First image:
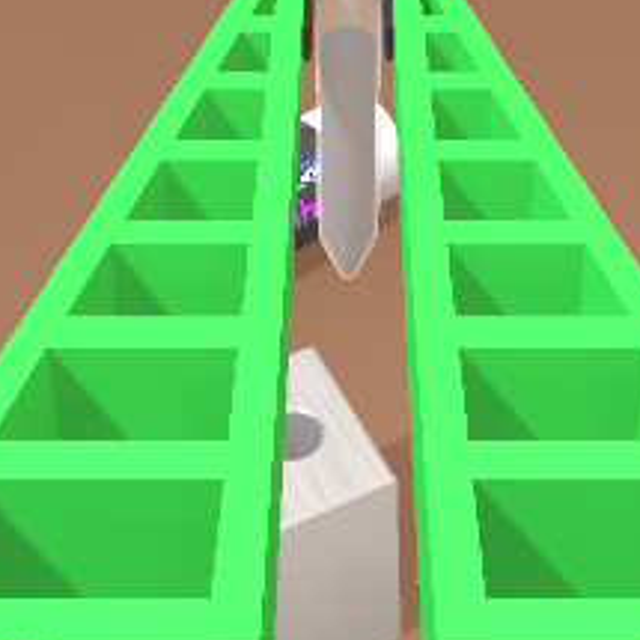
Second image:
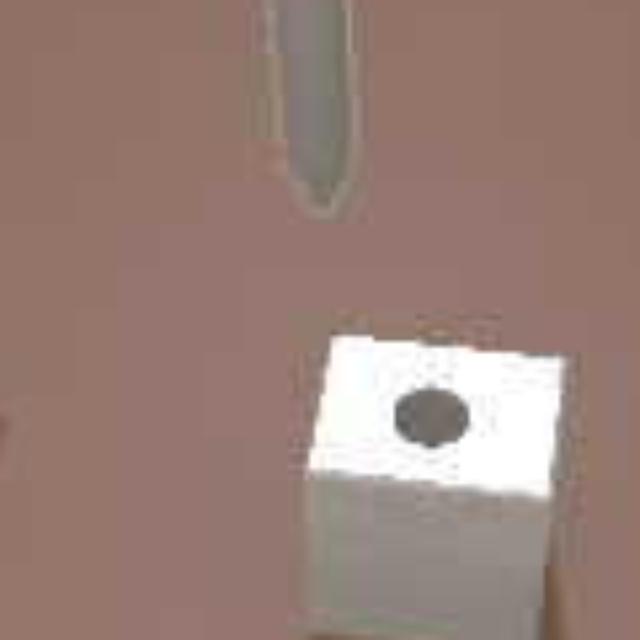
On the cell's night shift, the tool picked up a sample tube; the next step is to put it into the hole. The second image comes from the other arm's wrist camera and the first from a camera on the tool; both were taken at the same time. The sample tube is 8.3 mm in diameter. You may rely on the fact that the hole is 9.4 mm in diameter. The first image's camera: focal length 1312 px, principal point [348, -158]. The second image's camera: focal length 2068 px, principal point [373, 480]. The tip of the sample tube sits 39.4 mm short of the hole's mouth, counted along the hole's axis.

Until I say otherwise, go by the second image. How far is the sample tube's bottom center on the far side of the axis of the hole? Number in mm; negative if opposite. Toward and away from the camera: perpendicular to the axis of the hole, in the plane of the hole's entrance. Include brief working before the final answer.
The second image: bottom at [322, 211], hole at [431, 416]
The first image: bottom at [348, 274], hole at [292, 433]
Let g be the gap along the axis, d the offset away from the second image's camera, and s the offset to the right in the second image
s ≈ -13.0 mm
In the second image it looks 21.9 mm out along the axis: 0.63 g + 0.77 d + 0.03 s = 21.9
In the first image it looks 19.5 mm out along the axis: 0.68 g - 0.34 d + 0.65 s = 19.5
Solving: g = 39.4 mm, d = -3.3 mm
So: -3.3

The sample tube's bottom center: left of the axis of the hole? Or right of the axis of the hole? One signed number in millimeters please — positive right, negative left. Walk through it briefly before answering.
Bottom at [322, 211], hole at [431, 416]
Gap along the axis ≈ 39.4 mm
Pushed straight in, it lands at [327, 436]
Its miss has a component of 103.9 px left
Scale that way ≈ 8.02 px/mm
Offset = 103.9 / 8.02 = 13.0 mm
So: -13.0
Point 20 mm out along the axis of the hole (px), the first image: [286, 336]
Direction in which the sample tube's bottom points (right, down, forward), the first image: [0.00, 0.91, 0.41]
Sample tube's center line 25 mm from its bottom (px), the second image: [310, 35]
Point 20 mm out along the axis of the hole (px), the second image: [436, 308]
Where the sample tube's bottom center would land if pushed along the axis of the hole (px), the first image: [356, 480]

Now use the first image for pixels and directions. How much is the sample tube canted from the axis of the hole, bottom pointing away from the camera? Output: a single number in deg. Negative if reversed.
1
